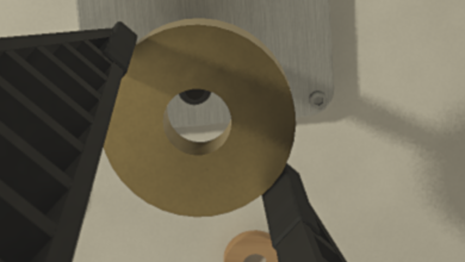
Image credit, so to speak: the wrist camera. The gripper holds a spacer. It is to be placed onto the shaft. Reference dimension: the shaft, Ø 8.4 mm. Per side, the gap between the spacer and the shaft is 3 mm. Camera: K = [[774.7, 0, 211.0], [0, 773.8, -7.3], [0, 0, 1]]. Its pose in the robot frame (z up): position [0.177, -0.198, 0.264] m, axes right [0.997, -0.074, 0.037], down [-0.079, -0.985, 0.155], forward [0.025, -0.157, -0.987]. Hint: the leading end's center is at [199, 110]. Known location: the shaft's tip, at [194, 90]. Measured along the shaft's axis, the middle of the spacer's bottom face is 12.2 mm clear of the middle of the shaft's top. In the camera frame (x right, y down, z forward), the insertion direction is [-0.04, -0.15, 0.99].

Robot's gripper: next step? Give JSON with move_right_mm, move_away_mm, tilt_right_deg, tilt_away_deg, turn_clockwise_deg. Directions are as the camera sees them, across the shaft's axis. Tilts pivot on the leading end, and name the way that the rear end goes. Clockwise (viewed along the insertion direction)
{"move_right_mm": -0.8, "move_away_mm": -1.1, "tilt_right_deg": 4, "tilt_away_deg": 3, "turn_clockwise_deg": 0}
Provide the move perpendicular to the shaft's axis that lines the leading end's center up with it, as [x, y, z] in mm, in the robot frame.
[-0.8, 1.1, 0.0]
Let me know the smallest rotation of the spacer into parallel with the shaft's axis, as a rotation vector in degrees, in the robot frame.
[3, 4, 0]
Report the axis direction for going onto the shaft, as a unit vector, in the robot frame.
[0.00, 0.00, -1.00]
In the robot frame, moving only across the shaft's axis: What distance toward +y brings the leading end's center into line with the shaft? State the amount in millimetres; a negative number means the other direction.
1
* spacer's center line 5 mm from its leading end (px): [198, 116]
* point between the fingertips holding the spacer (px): [199, 112]
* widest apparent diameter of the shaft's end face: 19 px
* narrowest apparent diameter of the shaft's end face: 19 px
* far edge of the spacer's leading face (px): [205, 200]
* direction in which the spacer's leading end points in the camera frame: [0.04, -0.11, 0.99]
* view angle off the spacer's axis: 15 degrees
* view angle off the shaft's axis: 16 degrees
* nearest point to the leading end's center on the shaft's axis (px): [195, 105]
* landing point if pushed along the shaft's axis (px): [198, 94]
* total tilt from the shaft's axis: 5 degrees
